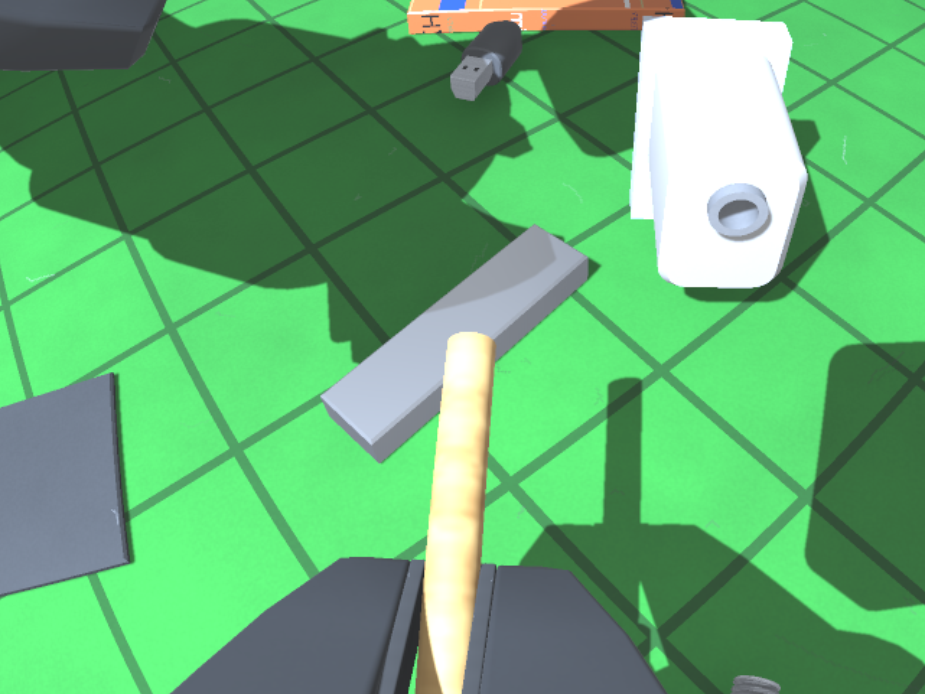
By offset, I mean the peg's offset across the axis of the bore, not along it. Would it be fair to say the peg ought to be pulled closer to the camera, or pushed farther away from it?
pushed
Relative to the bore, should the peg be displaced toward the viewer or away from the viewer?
Away from the viewer
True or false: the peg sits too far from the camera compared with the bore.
False
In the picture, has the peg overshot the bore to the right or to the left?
It has overshot to the left.
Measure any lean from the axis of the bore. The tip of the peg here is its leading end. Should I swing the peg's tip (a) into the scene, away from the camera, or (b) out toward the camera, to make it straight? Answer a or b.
a
